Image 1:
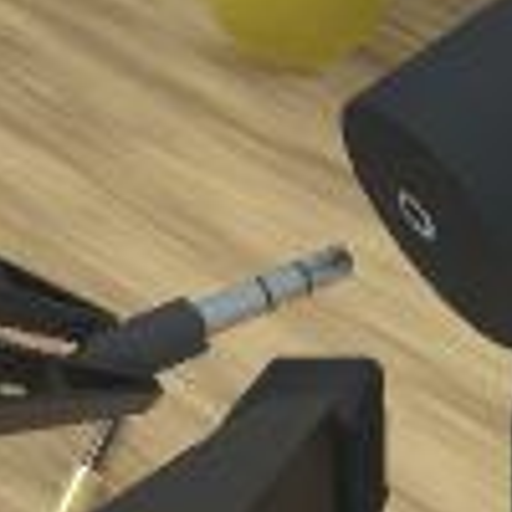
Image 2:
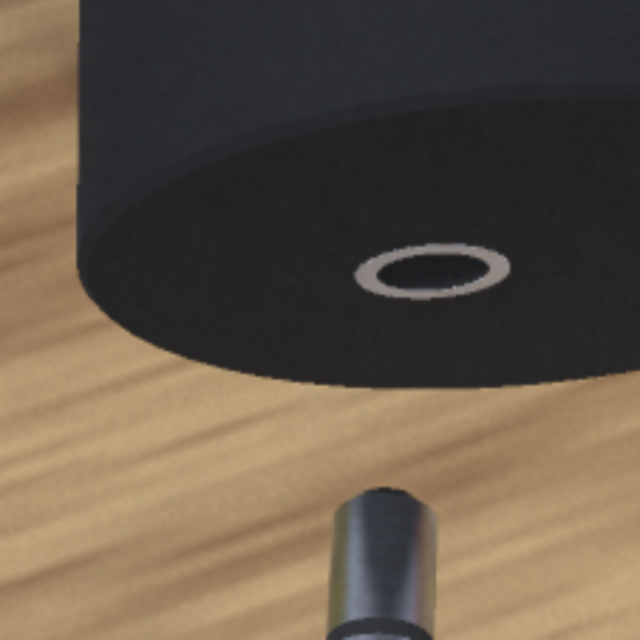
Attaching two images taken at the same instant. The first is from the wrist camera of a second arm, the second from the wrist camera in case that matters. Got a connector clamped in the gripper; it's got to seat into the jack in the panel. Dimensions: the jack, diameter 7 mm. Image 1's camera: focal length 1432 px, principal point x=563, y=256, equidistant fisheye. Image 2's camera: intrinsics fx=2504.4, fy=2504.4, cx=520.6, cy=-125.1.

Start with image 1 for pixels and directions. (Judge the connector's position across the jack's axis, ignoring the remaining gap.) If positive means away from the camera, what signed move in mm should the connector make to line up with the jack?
-5.6 mm
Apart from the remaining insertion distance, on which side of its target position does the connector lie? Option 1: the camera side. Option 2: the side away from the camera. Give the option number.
2
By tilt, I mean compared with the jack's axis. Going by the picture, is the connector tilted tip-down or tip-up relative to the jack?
tip-down
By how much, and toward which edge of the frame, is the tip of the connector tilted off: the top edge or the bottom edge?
12° toward the bottom edge
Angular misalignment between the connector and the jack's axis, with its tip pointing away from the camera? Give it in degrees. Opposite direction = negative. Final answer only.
12
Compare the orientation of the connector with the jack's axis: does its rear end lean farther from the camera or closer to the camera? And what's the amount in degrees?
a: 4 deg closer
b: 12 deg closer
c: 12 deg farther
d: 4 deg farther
b
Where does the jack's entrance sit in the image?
x=415, y=214
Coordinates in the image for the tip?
x=346, y=259
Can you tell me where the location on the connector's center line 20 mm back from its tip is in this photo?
x=246, y=302
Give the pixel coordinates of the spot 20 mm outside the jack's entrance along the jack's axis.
x=323, y=282
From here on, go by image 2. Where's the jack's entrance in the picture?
x=433, y=271
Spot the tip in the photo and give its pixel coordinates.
x=385, y=506
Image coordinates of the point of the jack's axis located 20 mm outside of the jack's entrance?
x=453, y=601
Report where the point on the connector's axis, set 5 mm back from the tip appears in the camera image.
x=382, y=581
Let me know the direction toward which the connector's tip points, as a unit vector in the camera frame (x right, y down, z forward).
[0.00, -0.71, 0.70]
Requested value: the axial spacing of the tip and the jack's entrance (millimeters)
13.2
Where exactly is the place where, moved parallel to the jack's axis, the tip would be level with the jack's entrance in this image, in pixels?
x=375, y=298
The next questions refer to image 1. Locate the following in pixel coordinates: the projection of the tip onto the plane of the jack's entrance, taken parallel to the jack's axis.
x=405, y=215
